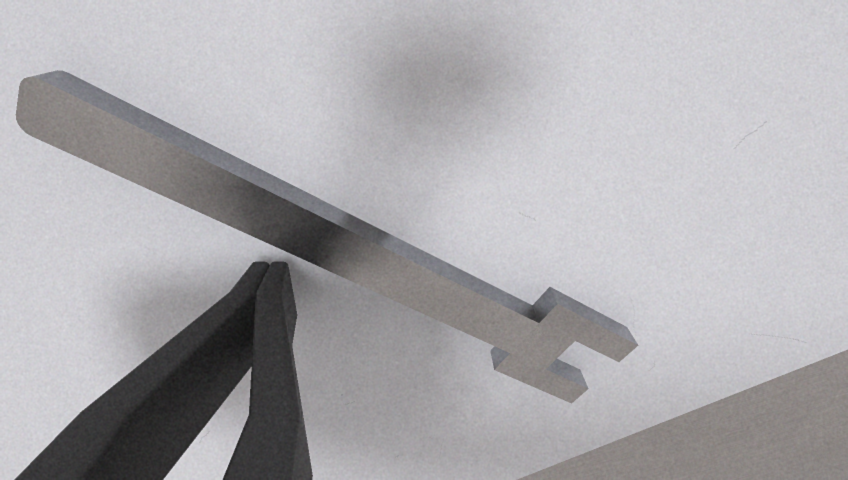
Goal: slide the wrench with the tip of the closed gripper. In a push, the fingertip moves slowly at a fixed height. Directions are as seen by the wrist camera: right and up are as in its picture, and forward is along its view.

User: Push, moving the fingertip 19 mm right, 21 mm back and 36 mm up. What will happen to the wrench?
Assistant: It slides, and turns clockwise by about 20° (seen from above).
